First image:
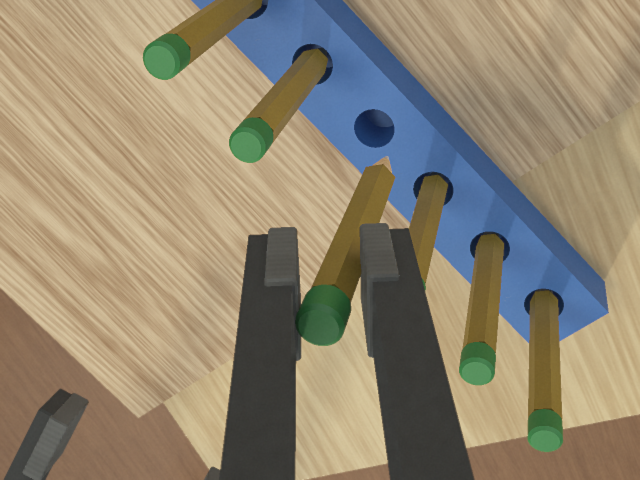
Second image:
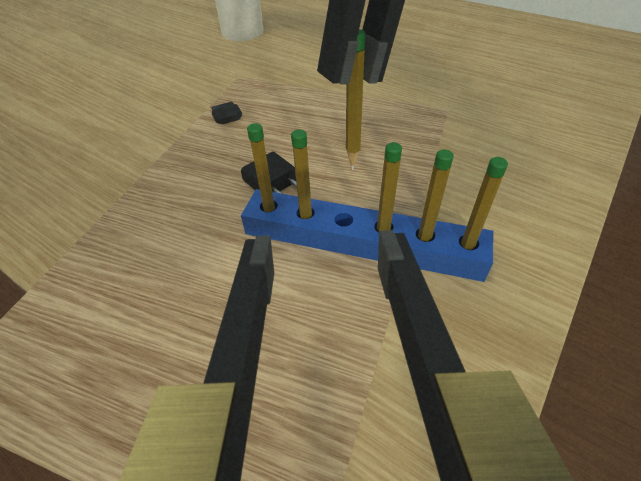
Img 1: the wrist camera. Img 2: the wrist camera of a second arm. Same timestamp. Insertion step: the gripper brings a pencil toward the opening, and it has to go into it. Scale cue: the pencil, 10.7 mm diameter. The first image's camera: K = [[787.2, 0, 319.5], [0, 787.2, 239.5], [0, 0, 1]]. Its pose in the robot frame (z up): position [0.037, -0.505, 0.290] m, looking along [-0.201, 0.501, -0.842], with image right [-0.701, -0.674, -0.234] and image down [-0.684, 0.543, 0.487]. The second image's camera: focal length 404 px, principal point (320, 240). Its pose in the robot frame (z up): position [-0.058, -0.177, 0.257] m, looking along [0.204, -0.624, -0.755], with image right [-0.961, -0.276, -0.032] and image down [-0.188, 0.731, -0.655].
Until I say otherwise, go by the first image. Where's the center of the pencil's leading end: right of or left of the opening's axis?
Right
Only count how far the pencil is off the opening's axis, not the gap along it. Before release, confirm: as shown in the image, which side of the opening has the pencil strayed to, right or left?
Right
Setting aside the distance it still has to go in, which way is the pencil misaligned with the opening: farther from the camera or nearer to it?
Nearer
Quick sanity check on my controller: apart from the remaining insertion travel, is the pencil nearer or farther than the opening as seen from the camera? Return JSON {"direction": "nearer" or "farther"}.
{"direction": "nearer"}
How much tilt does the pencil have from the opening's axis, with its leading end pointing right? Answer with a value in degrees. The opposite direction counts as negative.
0
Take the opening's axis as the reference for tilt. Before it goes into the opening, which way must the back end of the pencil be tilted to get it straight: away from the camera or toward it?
The back end must be tilted 2° away from the camera.
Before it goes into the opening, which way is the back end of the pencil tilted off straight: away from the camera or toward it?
The back end is tilted 2° toward the camera.
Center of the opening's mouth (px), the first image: (374, 128)
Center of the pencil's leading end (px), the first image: (386, 157)
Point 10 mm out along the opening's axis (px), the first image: (369, 139)
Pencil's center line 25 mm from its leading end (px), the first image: (374, 189)
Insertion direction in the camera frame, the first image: [0.23, -0.49, 0.84]
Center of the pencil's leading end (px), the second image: (352, 169)
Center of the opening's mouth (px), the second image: (343, 219)
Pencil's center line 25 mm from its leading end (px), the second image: (353, 140)
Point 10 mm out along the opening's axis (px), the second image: (344, 210)
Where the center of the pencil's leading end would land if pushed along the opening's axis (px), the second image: (351, 209)
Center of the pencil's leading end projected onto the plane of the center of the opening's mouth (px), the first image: (405, 111)
